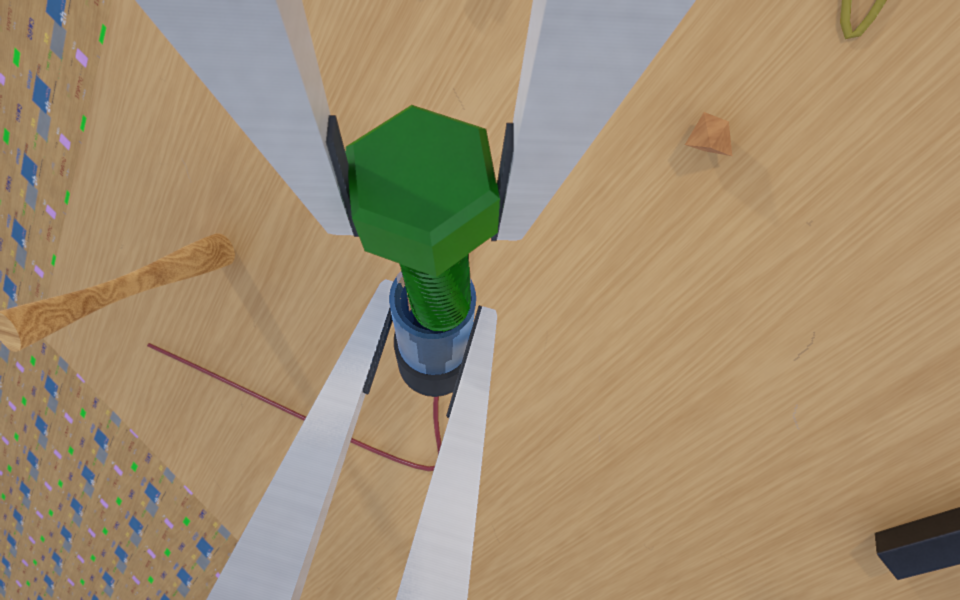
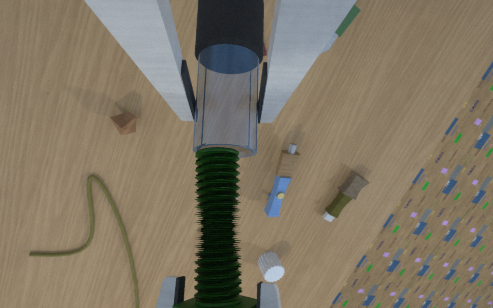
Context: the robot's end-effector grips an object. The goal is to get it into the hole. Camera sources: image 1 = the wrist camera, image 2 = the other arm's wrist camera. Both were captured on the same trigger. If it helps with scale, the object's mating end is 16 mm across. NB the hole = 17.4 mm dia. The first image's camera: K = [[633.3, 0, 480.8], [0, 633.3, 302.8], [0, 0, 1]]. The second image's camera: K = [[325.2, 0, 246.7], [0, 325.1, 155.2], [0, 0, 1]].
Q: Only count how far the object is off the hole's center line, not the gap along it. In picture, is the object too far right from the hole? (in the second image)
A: No
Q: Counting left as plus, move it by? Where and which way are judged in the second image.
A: -2.7 mm
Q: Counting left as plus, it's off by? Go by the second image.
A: 2.7 mm
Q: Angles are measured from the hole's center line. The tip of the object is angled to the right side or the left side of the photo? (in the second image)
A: It is angled to the left side.
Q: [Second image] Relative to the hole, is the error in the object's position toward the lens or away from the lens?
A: Toward the lens
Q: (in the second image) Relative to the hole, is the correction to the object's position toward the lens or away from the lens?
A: Away from the lens
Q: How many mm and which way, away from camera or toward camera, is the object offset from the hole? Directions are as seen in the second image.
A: 1.1 mm toward the camera.
